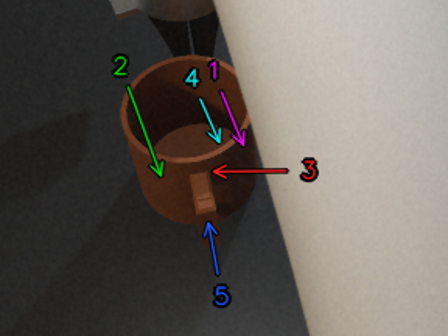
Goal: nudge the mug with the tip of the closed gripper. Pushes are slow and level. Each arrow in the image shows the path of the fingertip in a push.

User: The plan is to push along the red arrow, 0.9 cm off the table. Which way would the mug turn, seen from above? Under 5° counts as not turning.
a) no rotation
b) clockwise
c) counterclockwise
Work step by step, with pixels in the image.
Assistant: The push goes from (286, 170) to (213, 171).
In the image, it goes mostly left.
The center of mass is at (195, 153). Projected to the push's height, it's at (199, 171).
The push's line passes through the center of mass.
Pushing left, through the center of mass, slides it with almost no turn.
Answer: a
